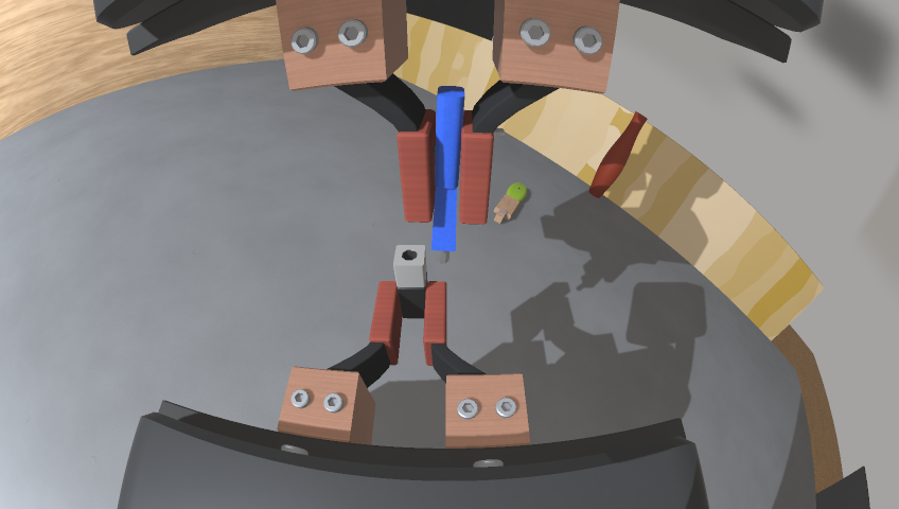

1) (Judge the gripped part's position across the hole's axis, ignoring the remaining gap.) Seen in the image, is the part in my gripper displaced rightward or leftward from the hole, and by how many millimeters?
Rightward, 9 mm
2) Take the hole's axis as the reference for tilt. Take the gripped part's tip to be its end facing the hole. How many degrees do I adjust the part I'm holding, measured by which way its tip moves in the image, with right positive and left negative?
3°
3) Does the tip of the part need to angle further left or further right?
Further right
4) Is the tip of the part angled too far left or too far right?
Too far left
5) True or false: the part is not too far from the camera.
True
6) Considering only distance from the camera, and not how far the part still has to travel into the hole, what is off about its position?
It is too close to the camera
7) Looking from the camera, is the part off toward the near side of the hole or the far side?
Near side
